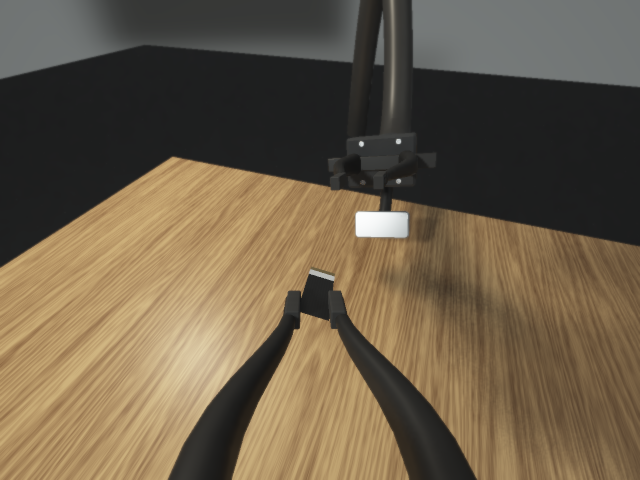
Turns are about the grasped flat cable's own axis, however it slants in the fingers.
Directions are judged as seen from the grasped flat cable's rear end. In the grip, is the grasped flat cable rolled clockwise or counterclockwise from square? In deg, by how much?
clockwise, 15°
